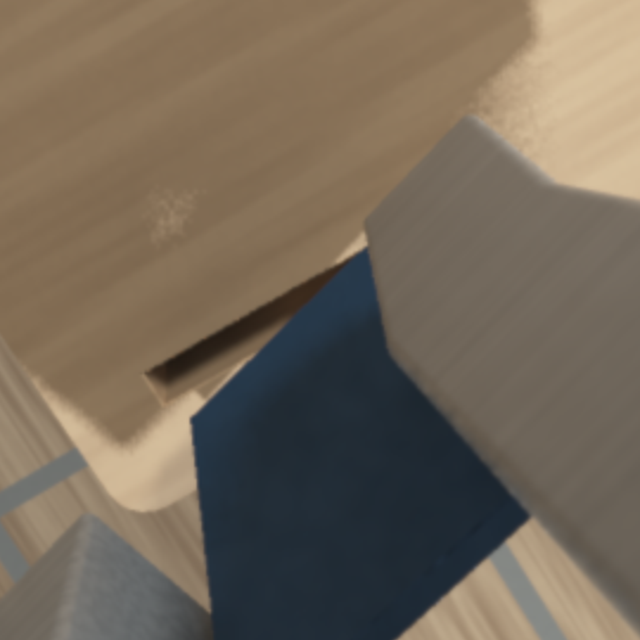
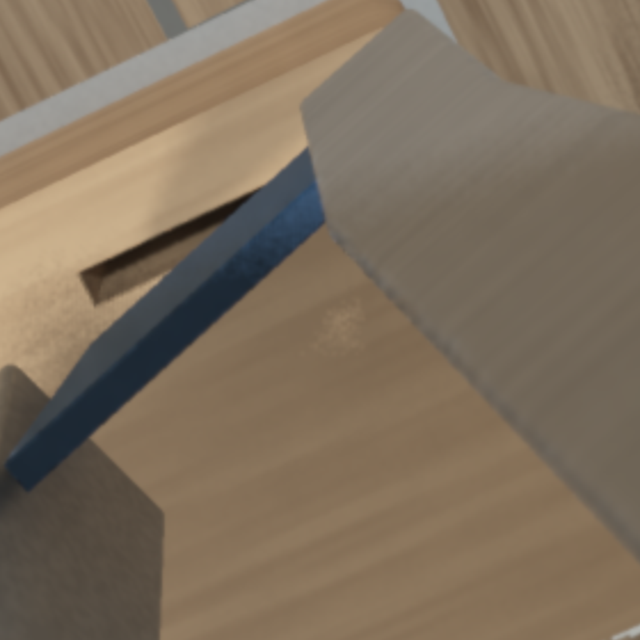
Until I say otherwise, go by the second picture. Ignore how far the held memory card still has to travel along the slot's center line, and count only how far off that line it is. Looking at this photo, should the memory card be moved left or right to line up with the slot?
It should be moved right.

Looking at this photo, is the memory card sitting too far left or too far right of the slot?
It's sitting too far left.

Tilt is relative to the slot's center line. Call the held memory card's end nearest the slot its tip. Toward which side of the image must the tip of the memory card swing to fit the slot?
Left

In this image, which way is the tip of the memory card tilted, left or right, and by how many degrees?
Right, 4 degrees

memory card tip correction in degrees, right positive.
-4

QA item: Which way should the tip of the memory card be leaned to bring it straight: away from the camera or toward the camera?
The tip should be leaned 9° toward the camera.

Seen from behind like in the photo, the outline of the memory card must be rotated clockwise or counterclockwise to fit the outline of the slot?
clockwise

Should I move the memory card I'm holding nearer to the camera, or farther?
I should move it nearer.
